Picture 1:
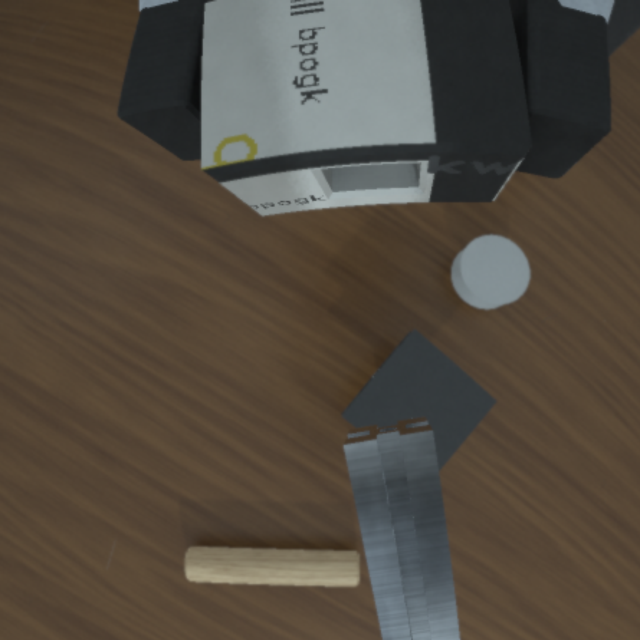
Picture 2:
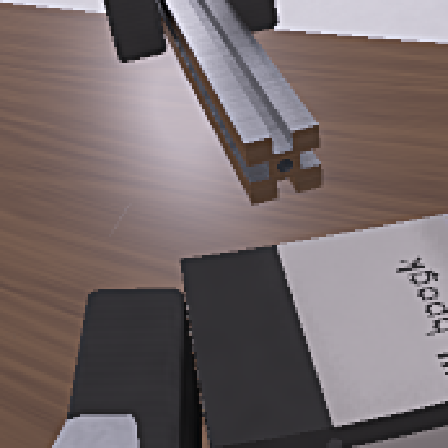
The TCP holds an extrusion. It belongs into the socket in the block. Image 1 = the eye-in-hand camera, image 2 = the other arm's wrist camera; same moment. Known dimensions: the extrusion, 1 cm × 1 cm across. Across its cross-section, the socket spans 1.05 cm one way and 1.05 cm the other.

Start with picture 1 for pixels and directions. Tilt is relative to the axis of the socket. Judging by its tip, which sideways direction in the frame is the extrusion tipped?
Left
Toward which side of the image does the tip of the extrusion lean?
Left
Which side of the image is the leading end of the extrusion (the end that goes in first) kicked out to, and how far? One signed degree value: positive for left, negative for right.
7°
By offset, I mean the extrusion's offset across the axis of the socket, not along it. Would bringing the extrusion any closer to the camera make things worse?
No
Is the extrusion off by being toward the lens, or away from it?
Away from the lens, 2.3 mm.
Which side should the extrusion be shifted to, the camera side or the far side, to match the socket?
The camera side, 2.3 mm.
